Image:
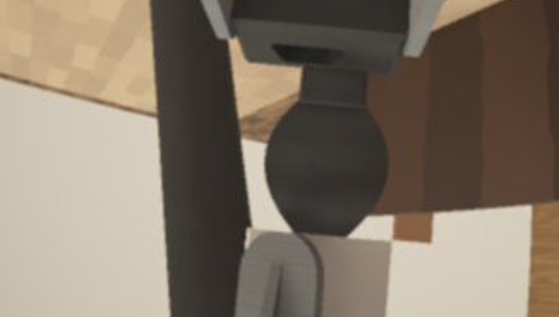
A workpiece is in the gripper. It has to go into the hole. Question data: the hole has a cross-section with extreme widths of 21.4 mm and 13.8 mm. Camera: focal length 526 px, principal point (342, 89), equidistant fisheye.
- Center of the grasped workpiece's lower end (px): (334, 74)
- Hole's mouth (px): (307, 55)
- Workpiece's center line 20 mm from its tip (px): (328, 141)
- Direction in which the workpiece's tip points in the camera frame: [0.08, -0.96, 0.28]
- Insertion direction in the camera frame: [0.09, -0.94, 0.32]
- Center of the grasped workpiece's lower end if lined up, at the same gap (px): (305, 71)
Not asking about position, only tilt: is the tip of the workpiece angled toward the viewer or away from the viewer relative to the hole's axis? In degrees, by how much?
2° toward
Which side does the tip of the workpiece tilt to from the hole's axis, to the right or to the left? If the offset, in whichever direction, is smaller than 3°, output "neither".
neither
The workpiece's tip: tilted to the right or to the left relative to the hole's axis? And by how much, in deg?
0°
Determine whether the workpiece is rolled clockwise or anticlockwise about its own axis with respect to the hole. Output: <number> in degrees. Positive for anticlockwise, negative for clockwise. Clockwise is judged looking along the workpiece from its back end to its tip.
-1
